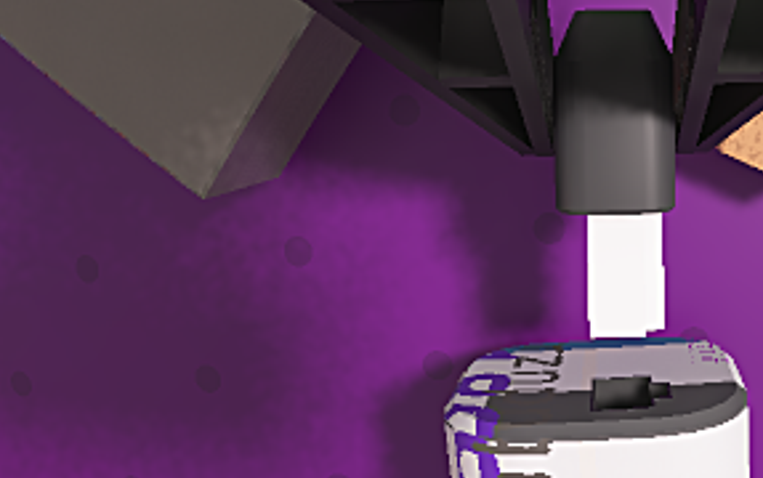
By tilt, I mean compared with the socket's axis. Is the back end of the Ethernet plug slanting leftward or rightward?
It slants rightward.

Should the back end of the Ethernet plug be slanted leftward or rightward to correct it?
It should be slanted leftward.
